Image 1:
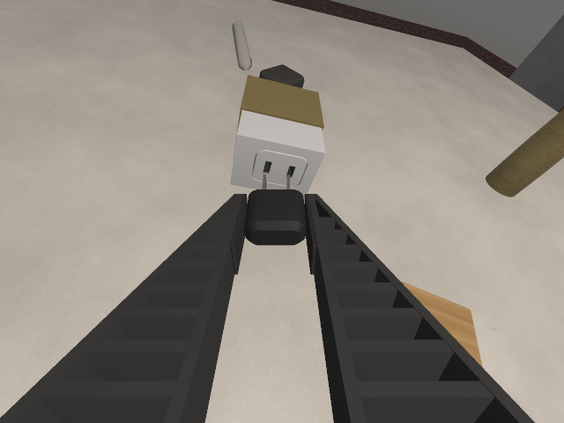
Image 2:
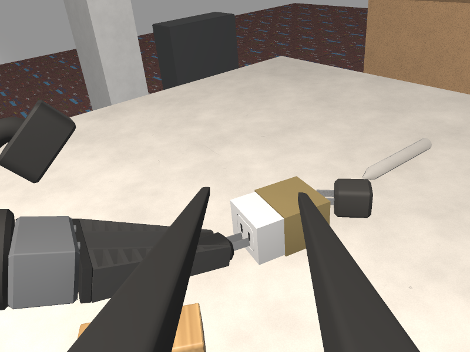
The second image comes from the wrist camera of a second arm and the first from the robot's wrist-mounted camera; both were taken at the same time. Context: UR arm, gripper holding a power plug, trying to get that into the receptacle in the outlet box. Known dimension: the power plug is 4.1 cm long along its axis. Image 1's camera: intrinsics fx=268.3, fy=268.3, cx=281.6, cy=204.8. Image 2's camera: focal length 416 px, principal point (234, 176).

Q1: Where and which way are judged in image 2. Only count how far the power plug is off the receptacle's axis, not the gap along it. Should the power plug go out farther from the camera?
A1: No

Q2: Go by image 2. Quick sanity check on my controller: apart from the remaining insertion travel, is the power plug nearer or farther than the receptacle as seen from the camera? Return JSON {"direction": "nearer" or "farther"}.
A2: {"direction": "farther"}

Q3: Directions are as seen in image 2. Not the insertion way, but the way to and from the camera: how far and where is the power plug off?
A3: 4.0 mm too far from the camera

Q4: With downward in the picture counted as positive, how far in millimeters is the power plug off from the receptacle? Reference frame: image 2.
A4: +4.8 mm

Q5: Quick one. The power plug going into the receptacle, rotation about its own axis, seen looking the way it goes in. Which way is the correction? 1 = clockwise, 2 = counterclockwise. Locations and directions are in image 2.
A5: 1
